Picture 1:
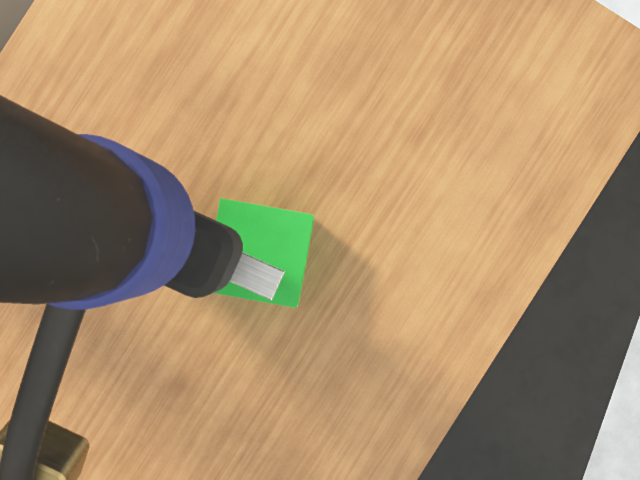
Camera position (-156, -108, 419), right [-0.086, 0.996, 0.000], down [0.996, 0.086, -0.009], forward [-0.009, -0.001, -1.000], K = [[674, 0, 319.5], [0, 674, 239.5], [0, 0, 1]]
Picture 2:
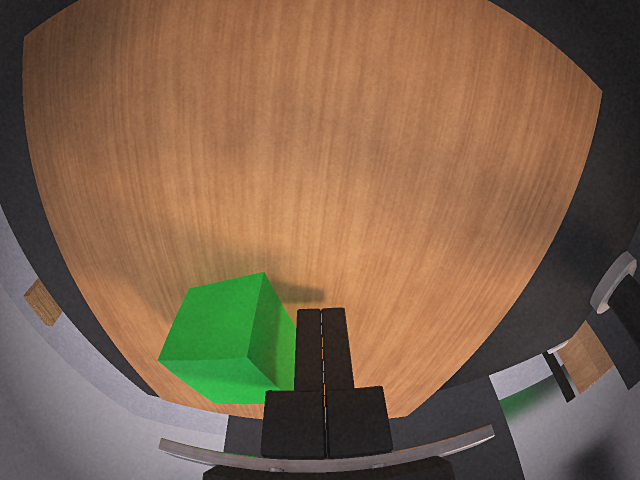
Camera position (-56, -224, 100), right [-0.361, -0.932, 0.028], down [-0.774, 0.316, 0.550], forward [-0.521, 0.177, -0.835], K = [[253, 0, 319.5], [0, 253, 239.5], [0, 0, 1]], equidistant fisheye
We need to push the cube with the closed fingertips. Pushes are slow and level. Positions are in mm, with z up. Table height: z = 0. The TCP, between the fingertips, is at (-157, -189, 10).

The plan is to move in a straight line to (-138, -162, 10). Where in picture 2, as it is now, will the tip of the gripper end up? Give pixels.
(261, 302)

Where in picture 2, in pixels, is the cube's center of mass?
(235, 344)

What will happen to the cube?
It slides, and turns counterclockwise by about 30° (seen from above).

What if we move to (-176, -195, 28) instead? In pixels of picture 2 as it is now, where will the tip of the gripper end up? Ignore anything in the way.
(345, 353)
